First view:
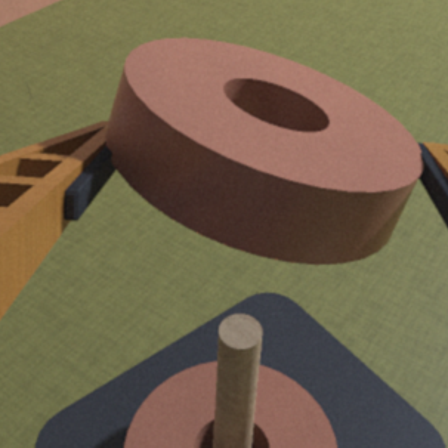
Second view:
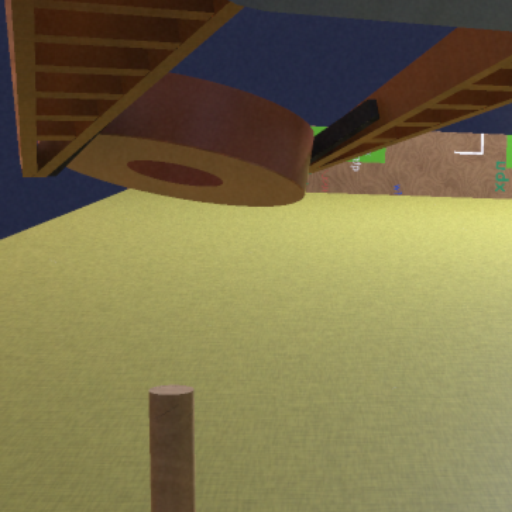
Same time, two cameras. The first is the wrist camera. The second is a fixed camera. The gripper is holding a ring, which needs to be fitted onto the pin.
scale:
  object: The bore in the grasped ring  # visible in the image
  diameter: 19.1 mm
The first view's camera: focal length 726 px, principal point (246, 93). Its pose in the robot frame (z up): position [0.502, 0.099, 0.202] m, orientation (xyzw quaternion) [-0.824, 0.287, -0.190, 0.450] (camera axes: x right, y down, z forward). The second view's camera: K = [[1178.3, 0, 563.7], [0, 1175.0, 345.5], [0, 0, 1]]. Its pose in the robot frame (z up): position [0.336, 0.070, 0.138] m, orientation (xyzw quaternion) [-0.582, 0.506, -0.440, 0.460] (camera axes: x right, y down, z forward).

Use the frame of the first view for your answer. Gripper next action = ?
Tilt the ring's back end 14.7 degrees left and 10.4 degrees toward the camera, pivoting on its bottom. Shift the ring 4 mm away from the camera. Then slide it straight on.

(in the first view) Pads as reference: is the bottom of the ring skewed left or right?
Left
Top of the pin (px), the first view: (240, 331)
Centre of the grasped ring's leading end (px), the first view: (252, 169)
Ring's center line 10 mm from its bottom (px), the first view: (270, 120)
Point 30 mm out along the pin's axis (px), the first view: (248, 225)
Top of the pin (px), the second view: (171, 389)
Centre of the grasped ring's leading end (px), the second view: (175, 173)
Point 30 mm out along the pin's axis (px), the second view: (169, 251)
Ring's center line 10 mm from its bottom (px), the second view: (183, 127)
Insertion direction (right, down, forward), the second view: [-0.05, 0.98, 0.19]
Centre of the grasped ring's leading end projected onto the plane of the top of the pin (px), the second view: (178, 393)
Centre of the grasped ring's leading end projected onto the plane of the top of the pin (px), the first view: (239, 346)

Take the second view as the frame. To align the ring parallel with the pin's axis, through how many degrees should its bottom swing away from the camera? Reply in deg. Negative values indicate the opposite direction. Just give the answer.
15.3

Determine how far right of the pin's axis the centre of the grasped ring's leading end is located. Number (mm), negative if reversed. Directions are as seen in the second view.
1

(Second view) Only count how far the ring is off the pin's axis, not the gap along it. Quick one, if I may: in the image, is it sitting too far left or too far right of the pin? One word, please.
right
